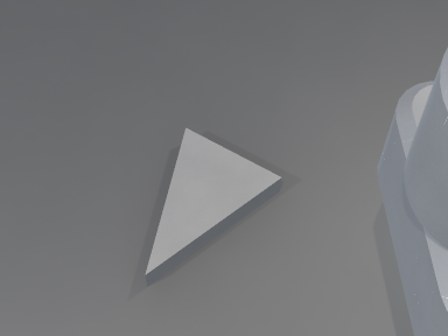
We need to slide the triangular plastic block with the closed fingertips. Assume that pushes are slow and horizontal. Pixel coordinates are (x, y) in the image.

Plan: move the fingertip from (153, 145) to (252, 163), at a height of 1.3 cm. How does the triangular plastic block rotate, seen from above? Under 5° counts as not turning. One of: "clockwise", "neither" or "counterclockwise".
clockwise

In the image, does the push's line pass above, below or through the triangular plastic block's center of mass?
Above it

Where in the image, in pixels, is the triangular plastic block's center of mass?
(205, 197)

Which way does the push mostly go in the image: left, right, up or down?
right
